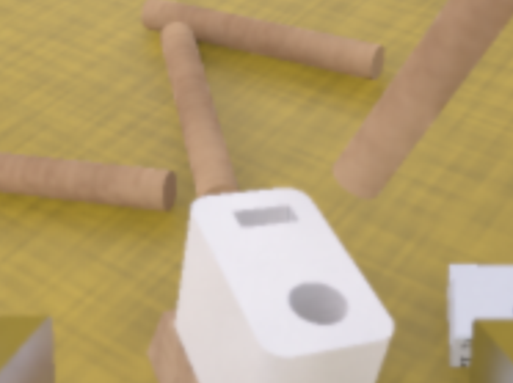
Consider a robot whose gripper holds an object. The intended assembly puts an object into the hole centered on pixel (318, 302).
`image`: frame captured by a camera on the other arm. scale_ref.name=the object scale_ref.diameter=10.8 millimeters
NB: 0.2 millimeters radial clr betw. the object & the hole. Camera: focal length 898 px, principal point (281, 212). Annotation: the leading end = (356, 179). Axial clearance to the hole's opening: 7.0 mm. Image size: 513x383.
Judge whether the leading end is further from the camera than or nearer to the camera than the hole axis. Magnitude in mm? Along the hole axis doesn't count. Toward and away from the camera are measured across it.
31.1 mm further

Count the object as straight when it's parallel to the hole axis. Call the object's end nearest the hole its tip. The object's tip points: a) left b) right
a

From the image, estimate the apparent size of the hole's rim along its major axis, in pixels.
62

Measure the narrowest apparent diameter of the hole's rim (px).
41

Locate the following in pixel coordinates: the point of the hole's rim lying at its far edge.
(323, 283)

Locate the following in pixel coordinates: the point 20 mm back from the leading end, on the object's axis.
(409, 105)

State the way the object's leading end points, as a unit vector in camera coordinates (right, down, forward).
[-0.46, 0.68, 0.58]

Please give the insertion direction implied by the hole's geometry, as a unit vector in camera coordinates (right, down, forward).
[-0.17, 0.79, 0.59]

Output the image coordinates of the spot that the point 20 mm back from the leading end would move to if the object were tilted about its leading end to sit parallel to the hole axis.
(379, 93)

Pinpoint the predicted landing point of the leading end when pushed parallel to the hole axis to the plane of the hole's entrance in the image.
(348, 207)

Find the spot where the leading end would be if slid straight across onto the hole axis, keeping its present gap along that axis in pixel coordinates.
(326, 273)
